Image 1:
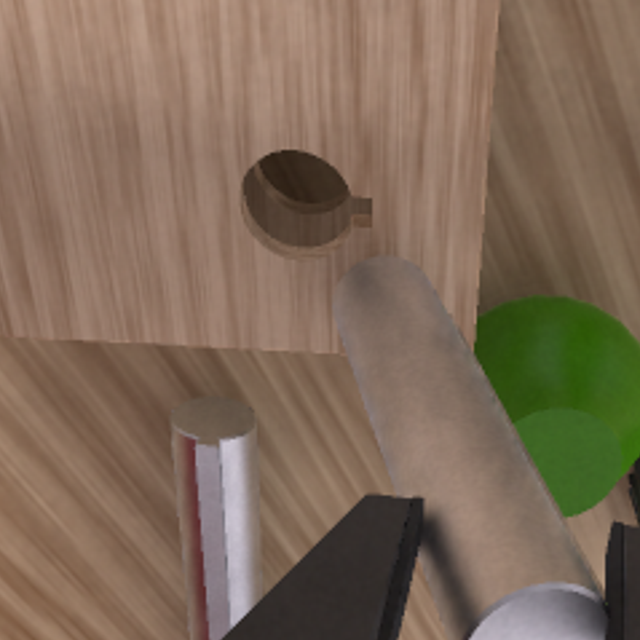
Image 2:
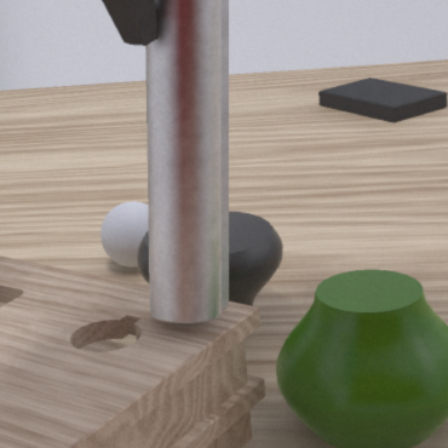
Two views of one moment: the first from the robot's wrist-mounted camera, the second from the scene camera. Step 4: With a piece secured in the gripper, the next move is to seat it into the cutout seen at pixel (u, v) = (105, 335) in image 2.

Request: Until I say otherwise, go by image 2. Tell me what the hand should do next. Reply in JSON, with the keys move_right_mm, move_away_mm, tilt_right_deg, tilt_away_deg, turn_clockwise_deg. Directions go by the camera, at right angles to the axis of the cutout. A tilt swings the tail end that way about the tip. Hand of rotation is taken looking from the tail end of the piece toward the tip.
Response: {"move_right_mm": -16.8, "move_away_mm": -1.3, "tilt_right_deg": -5, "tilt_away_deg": -10, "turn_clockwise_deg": -19}

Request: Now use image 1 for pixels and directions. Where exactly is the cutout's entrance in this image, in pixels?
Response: (297, 207)

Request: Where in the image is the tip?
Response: (384, 305)

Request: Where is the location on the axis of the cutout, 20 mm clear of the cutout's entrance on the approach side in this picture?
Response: (286, 269)

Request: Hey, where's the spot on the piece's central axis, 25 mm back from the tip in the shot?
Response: (421, 388)

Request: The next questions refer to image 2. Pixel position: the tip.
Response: (185, 314)

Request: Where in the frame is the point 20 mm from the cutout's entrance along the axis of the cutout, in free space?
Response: (94, 245)

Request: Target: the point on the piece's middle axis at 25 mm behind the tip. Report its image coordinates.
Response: (184, 194)

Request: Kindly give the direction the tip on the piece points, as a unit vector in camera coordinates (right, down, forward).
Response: [0.02, 0.98, 0.22]

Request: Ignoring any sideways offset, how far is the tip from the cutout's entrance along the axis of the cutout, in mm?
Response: 2.1 mm

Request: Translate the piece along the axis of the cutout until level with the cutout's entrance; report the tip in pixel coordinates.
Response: (186, 323)

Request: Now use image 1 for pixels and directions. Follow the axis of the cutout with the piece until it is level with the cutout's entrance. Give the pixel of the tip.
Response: (384, 298)

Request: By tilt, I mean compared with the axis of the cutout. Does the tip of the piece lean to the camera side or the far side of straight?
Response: It leans to the far side, by 2.9°.

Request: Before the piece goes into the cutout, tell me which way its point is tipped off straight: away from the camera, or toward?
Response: Away

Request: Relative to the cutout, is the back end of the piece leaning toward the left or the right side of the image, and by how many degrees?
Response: Toward the right side, 10.6 degrees

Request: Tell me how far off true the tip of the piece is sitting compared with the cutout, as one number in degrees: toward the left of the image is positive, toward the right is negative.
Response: 10.6°
